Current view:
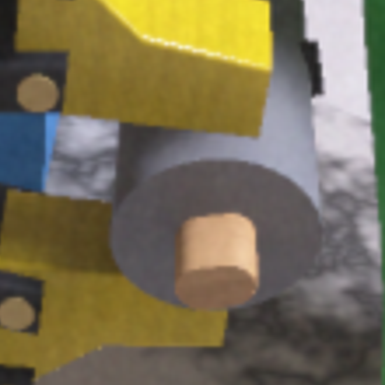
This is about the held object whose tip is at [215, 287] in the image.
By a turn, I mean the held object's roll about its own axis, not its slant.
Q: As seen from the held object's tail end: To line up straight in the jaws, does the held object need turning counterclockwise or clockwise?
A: counterclockwise

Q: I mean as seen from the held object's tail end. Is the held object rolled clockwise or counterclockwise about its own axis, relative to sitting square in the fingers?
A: clockwise

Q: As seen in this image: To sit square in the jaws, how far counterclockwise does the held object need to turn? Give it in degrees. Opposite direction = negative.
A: -15.7

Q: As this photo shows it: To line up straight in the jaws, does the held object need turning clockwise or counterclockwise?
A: clockwise
